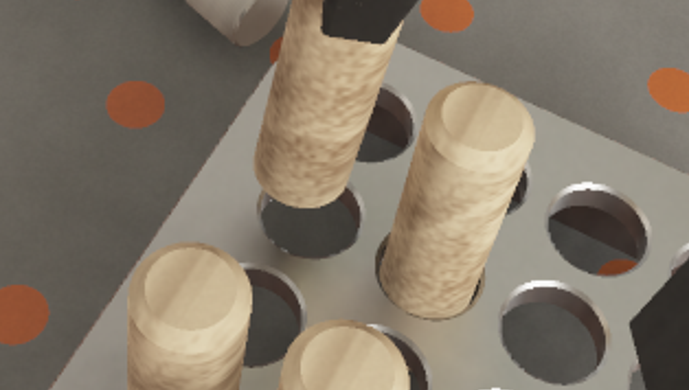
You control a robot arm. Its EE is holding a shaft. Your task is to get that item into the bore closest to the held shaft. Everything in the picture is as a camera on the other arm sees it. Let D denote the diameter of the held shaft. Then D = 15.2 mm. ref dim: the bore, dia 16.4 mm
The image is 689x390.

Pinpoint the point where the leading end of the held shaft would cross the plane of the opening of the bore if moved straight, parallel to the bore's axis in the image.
(293, 206)
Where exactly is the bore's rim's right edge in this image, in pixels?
(360, 220)
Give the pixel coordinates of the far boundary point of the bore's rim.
(318, 169)
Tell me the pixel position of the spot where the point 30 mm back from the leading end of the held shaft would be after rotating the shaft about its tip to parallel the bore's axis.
(320, 56)
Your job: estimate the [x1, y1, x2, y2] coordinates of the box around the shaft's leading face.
[264, 144, 333, 203]
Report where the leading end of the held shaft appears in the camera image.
(299, 173)
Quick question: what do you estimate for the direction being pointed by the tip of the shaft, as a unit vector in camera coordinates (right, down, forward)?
[-0.15, 0.64, 0.75]
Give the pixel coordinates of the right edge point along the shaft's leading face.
(333, 181)
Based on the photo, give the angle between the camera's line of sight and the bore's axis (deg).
32°
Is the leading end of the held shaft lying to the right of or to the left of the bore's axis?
left
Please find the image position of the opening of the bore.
(311, 211)
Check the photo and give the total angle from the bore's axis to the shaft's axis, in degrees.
4°
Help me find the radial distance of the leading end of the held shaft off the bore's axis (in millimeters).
3.0 mm
